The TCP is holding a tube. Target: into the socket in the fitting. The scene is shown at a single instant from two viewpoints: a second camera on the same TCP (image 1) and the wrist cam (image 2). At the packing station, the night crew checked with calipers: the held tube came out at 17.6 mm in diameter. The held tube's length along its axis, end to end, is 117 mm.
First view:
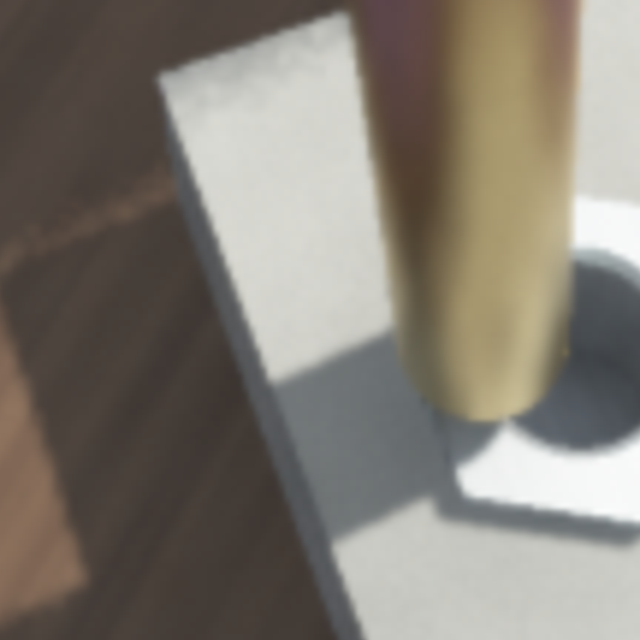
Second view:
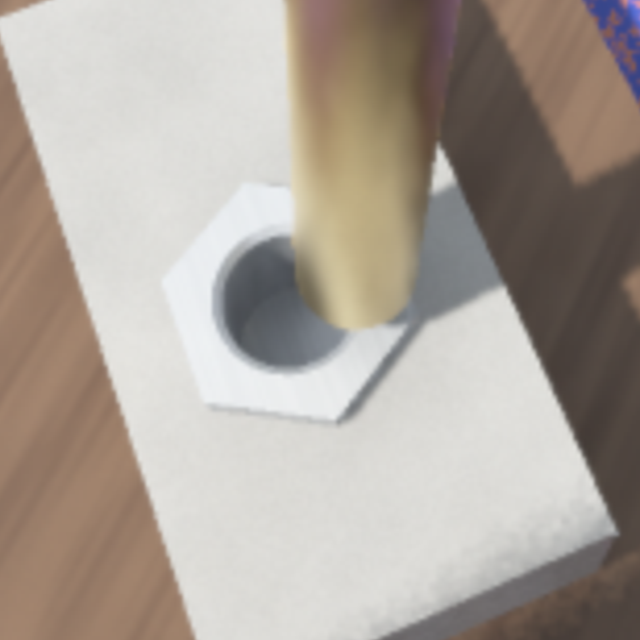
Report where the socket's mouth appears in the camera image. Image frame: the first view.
(577, 349)
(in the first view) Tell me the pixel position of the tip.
(482, 334)
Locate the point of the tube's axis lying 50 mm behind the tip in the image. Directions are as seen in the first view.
(471, 130)
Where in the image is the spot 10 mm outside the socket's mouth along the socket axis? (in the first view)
(585, 315)
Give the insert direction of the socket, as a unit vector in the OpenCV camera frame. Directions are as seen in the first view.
[-0.04, 0.55, 0.83]
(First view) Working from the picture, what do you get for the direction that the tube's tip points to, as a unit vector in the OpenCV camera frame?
[0.03, 0.55, 0.83]
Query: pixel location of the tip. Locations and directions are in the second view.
(356, 269)
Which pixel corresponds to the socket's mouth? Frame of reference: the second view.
(288, 297)
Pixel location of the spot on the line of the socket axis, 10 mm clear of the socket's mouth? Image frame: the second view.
(282, 276)
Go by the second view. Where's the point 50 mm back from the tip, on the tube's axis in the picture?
(364, 136)
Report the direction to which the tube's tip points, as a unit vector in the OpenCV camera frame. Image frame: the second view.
[-0.03, 0.50, 0.86]
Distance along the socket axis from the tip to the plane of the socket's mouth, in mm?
8 mm
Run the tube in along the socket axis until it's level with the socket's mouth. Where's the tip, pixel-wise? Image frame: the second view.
(359, 286)
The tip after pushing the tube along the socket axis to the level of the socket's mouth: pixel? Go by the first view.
(478, 361)
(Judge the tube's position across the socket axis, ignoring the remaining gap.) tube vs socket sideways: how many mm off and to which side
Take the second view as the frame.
10 mm, right
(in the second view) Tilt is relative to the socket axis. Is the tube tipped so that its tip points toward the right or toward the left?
Its tip points toward the left.
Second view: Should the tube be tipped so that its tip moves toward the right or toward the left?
Its tip should move toward the right.
